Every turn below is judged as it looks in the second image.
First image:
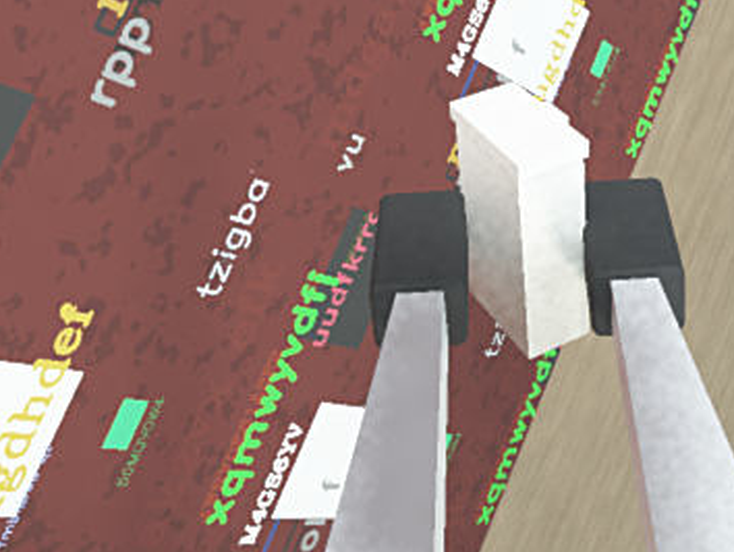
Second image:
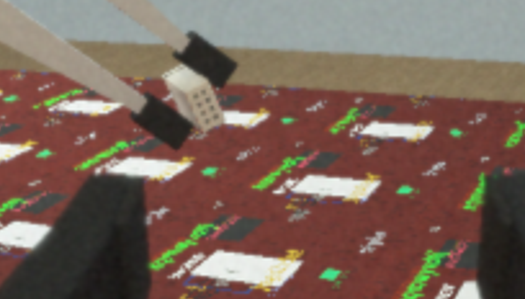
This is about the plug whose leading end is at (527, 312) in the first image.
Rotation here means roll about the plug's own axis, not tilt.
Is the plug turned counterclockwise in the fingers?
no
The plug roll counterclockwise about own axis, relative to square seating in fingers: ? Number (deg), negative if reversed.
-28
